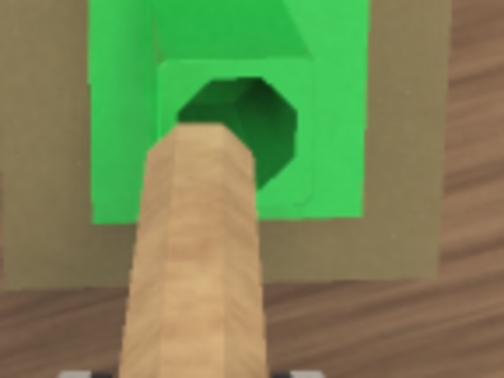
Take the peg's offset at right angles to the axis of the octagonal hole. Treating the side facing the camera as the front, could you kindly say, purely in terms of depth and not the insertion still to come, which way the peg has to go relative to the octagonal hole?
Toward the front
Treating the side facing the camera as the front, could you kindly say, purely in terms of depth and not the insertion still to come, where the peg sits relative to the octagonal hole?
Behind it
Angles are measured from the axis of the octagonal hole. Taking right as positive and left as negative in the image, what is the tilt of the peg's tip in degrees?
5°
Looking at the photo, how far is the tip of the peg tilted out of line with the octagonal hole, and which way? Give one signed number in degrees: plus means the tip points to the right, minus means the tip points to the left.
5°
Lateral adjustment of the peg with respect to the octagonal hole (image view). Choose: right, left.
Right
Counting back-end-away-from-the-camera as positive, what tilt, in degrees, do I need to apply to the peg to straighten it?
3 degrees
